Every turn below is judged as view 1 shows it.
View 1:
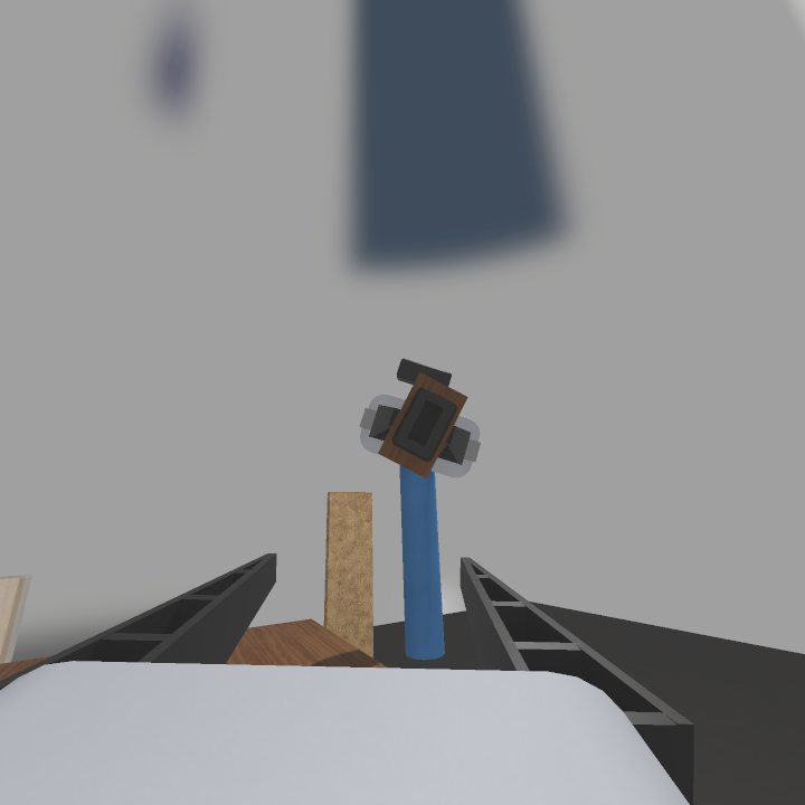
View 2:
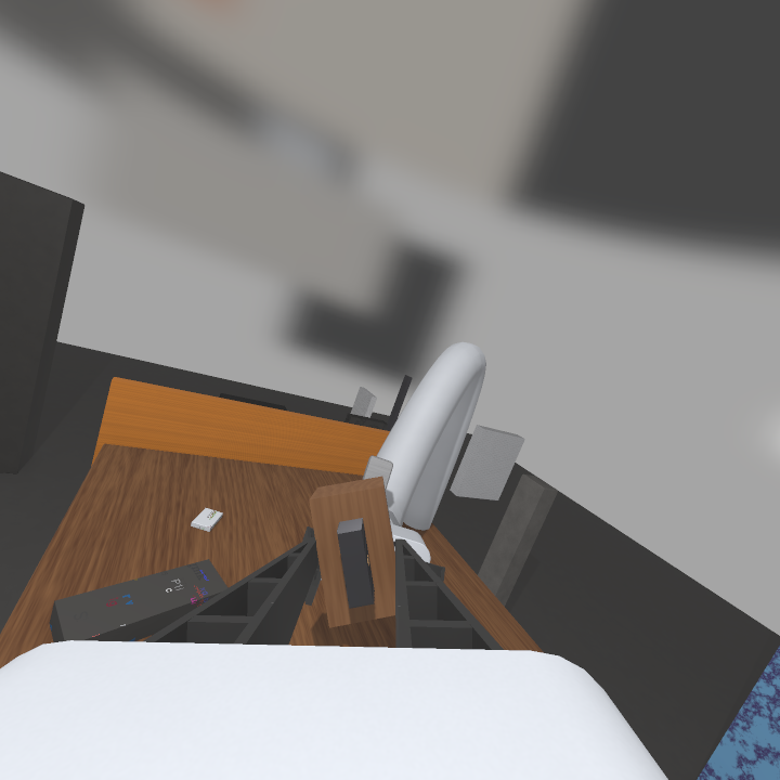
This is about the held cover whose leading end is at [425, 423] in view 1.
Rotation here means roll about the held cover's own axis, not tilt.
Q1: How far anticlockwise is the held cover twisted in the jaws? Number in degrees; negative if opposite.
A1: -10
